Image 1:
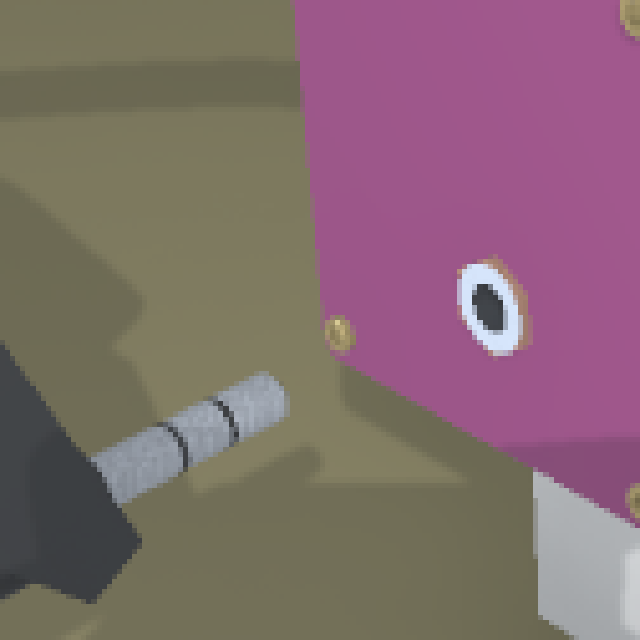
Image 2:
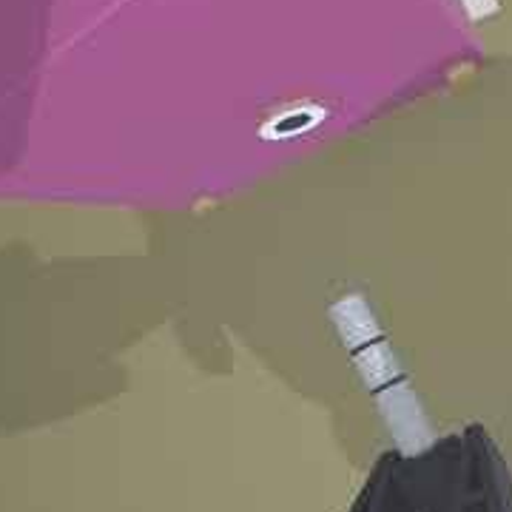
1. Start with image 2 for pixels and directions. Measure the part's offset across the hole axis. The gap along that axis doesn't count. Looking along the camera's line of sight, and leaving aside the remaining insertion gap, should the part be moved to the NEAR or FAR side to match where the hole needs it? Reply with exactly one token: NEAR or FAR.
NEAR
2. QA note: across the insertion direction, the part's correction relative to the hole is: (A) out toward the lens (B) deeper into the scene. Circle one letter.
A
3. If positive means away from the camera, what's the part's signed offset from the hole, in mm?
+2.0 mm
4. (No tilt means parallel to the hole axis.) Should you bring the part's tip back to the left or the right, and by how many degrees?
The right, 7°
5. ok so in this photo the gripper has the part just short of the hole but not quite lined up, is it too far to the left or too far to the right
too far to the left
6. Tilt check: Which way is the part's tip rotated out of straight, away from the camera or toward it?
The tip is rotated 4° away from the camera.
